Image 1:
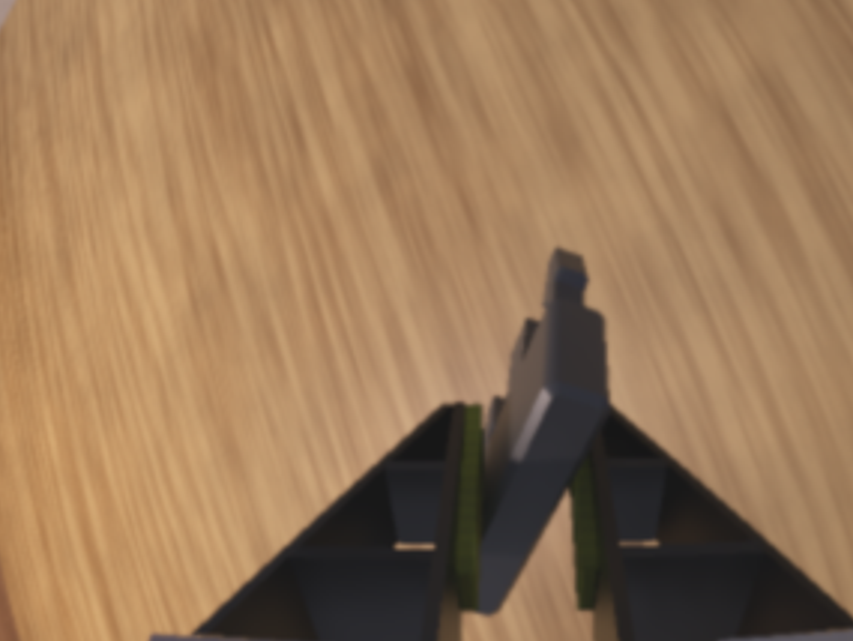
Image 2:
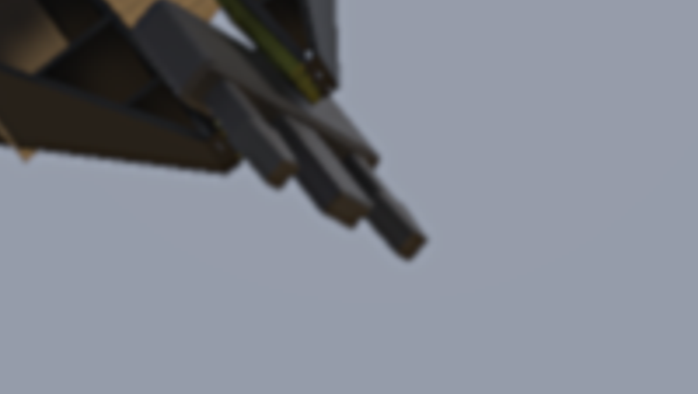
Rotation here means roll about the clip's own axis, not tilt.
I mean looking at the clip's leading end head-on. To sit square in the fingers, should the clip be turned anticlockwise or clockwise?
clockwise
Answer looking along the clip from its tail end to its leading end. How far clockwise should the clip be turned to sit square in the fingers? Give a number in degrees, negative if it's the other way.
-20
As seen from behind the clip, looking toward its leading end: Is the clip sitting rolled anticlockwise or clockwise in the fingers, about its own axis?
clockwise
